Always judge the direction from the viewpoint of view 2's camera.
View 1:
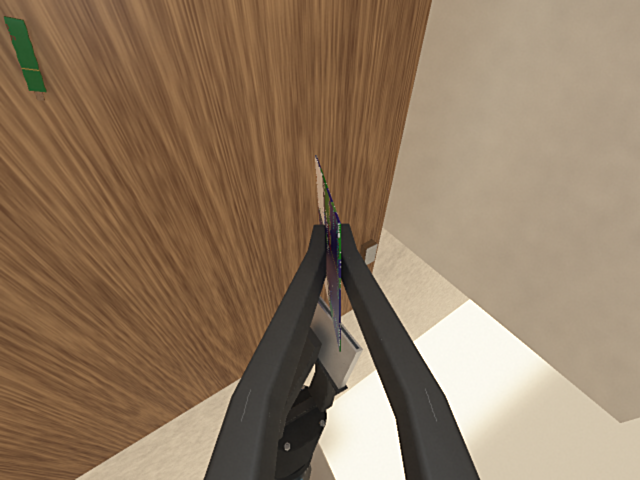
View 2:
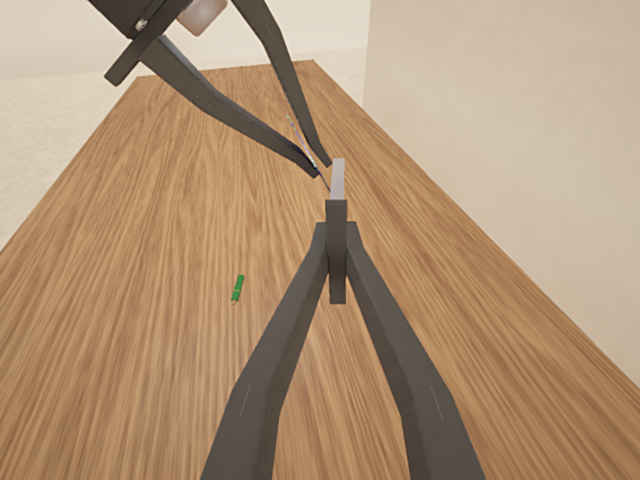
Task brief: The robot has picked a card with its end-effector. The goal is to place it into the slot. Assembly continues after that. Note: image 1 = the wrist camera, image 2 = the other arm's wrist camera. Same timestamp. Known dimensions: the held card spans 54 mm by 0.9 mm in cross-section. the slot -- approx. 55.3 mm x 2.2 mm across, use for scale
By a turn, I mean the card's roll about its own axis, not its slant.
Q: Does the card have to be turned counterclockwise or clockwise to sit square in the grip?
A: counterclockwise

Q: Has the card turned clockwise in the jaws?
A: yes
